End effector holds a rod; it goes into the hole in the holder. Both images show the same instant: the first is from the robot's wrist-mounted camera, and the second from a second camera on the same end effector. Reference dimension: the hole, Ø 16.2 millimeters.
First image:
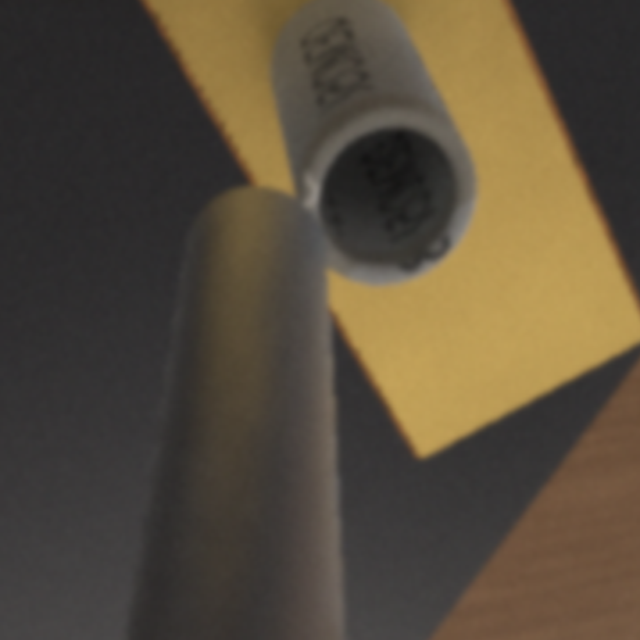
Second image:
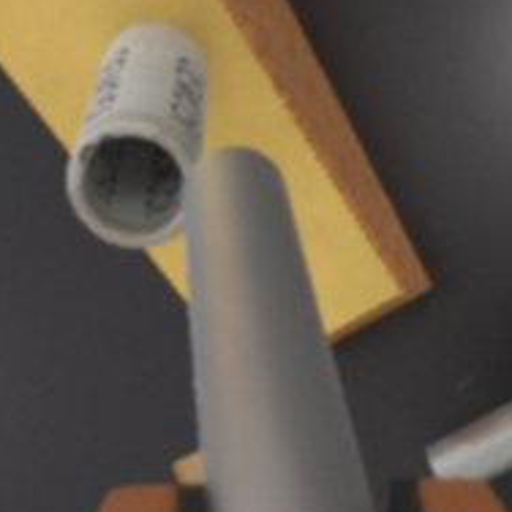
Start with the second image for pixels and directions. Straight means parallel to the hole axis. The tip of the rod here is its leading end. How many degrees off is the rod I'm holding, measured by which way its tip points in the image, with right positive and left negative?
-4°

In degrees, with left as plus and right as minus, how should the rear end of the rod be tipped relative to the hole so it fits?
+4°

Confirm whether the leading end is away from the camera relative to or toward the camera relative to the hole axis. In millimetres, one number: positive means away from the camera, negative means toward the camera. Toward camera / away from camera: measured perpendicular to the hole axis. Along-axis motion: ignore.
-5.1

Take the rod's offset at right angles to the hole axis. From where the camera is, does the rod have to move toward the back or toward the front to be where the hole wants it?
back
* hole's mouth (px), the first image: x=388, y=201
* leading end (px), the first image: x=255, y=257
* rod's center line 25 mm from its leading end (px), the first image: x=250, y=360
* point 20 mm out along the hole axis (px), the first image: x=413, y=271
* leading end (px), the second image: x=234, y=198
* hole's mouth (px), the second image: x=133, y=188
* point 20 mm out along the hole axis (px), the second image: x=122, y=246
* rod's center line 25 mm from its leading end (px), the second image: x=248, y=277
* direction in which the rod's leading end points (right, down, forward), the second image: [-0.11, -0.65, 0.75]
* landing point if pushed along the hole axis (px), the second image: x=234, y=171
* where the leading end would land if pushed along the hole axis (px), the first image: x=250, y=224
